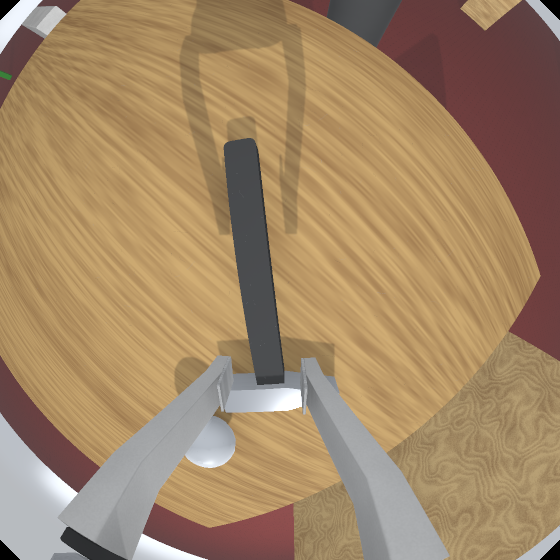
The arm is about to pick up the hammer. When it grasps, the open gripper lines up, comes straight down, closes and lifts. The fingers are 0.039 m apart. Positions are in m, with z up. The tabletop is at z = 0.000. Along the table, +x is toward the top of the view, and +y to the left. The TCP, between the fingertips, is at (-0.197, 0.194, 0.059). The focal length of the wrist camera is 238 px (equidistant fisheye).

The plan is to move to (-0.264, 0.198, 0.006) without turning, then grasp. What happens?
A finger hits the hammer on the way in.
